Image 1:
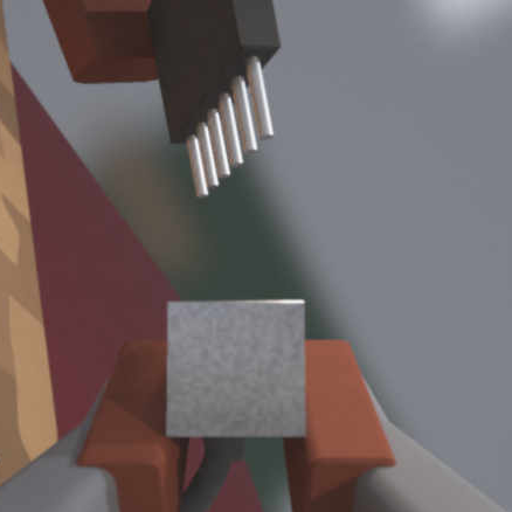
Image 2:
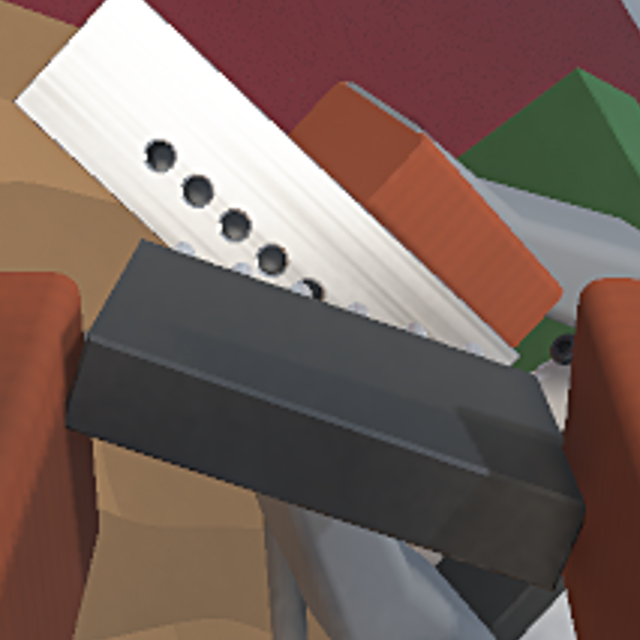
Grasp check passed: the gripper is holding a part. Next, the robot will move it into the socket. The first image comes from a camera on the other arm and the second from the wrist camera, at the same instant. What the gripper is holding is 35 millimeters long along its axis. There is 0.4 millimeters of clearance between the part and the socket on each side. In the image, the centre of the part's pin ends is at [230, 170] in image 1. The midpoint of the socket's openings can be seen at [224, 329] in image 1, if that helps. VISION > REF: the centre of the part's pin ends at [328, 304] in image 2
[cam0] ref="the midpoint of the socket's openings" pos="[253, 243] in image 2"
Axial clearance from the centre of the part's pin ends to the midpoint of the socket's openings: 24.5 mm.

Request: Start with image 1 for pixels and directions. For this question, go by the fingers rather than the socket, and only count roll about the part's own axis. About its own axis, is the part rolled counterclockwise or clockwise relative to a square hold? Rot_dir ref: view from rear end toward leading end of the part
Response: Clockwise
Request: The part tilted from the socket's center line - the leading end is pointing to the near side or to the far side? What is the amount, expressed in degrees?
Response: Far side, 6°
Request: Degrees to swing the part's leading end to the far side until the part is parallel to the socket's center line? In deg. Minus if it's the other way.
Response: -6
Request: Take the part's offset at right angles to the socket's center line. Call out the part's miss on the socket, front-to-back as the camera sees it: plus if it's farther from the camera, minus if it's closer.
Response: -8 mm
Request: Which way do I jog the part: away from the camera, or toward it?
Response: away
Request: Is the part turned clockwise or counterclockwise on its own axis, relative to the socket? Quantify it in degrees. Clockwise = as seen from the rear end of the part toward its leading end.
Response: Counterclockwise, 24°
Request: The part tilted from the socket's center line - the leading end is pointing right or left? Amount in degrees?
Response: Right, 11°
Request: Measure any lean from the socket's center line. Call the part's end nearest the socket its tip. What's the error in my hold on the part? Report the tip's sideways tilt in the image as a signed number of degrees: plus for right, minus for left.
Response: 11°
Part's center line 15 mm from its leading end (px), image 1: [212, 77]
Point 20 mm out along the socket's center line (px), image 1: [224, 214]
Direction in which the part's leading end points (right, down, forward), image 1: [0.19, 0.98, 0.02]
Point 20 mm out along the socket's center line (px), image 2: [253, 249]
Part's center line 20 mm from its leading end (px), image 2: [327, 383]
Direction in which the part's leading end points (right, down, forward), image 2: [0.02, -0.28, 0.96]
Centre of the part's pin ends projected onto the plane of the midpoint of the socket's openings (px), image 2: [315, 286]
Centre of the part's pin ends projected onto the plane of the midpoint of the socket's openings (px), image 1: [230, 323]
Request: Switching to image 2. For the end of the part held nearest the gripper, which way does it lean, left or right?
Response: left
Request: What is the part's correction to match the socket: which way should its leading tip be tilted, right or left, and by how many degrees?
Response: Left, 3 degrees
